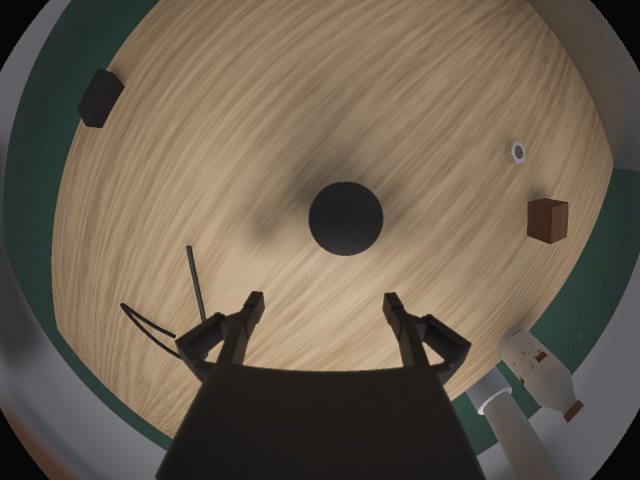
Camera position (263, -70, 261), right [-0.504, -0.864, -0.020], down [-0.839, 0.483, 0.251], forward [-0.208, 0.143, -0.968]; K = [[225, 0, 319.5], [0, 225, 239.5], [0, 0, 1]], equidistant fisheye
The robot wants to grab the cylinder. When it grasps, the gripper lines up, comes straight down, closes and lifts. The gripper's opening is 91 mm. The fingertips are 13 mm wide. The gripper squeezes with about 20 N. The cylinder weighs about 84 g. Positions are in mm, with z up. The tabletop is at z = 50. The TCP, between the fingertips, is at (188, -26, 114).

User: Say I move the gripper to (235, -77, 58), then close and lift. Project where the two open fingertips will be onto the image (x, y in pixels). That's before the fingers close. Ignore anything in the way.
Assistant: (296, 205) and (394, 206)

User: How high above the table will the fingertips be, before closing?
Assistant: 8 mm

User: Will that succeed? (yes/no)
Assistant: yes

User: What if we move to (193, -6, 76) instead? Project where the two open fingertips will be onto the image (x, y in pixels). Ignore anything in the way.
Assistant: (254, 285) and (351, 287)

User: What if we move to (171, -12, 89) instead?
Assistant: (269, 307) and (369, 309)

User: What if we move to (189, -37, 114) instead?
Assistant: (274, 293) and (395, 293)

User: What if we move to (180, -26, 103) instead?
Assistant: (272, 301) and (383, 301)

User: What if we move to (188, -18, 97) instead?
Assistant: (261, 294) and (369, 295)

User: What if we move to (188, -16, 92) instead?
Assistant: (261, 292) and (366, 294)

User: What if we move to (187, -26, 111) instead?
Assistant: (266, 299) and (382, 300)

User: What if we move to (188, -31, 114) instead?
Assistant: (268, 298) and (387, 299)
